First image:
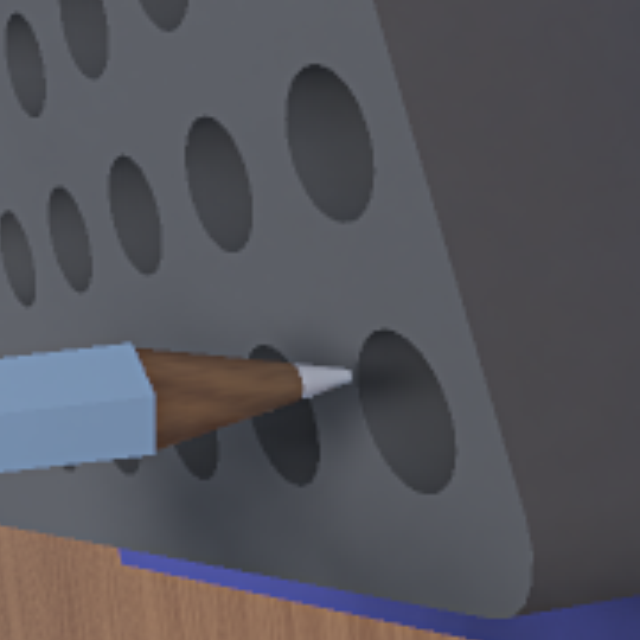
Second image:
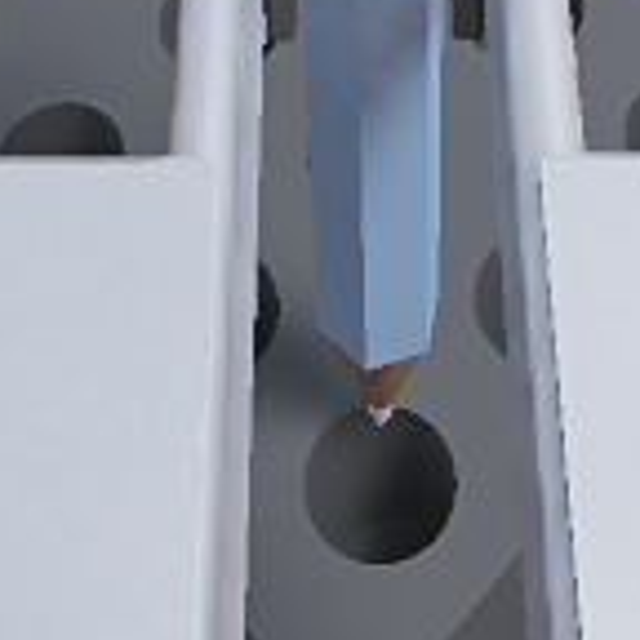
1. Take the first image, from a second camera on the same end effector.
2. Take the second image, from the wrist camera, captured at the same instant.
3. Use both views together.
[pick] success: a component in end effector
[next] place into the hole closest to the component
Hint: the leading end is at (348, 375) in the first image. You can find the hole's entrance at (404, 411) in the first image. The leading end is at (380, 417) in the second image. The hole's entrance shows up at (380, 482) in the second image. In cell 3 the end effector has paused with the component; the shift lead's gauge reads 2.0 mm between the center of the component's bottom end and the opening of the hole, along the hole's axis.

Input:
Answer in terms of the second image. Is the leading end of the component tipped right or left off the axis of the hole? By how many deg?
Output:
Left, 3.3 degrees

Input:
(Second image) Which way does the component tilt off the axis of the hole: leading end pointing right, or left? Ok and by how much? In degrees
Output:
Left, 3.3 degrees

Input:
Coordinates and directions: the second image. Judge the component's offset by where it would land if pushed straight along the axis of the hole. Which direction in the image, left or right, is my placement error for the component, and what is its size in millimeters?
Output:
Right, 1 mm

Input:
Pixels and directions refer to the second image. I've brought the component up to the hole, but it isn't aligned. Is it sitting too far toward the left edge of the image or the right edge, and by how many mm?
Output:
The right edge, 1 mm

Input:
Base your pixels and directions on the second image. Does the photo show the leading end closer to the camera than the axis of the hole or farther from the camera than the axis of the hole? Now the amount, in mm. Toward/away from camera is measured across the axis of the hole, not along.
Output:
Farther, 4 mm

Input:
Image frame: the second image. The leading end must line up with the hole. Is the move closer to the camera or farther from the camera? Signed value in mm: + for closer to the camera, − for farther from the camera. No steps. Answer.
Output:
+4

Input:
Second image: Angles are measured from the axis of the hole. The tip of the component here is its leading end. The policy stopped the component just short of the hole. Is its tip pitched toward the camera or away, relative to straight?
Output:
Its tip is pitched toward the camera.

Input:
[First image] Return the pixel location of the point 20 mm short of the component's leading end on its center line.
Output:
(97, 404)

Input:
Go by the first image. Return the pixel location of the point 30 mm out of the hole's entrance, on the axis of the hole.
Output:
(23, 480)

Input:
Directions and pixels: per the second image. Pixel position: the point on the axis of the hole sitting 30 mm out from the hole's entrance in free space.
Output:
(355, 306)

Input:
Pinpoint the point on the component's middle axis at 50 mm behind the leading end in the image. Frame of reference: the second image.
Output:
(374, 66)

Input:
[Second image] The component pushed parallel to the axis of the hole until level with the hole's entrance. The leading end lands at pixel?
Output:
(382, 428)

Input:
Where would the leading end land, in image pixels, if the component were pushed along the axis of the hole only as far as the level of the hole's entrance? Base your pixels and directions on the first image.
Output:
(373, 370)
